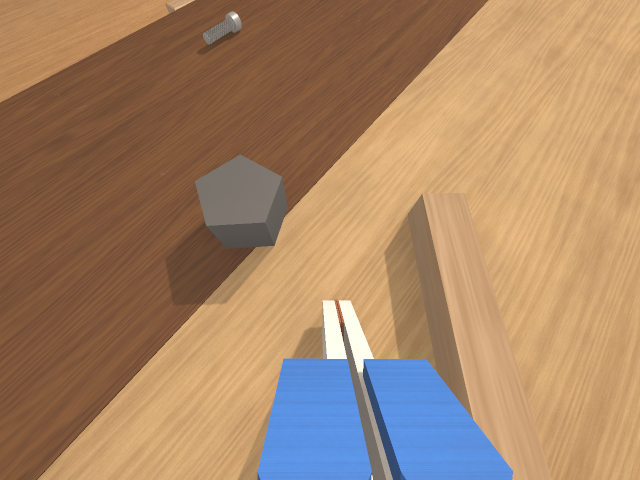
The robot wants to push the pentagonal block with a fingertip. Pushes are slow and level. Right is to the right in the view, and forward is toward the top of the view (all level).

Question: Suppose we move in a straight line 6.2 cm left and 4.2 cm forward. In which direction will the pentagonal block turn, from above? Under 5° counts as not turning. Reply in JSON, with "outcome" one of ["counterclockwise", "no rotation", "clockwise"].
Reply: {"outcome": "clockwise"}

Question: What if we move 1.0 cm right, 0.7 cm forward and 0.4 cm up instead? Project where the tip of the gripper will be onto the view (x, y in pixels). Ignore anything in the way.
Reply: [356, 299]

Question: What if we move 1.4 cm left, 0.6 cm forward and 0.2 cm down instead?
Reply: [305, 303]

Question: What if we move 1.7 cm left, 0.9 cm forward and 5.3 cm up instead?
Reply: [289, 266]
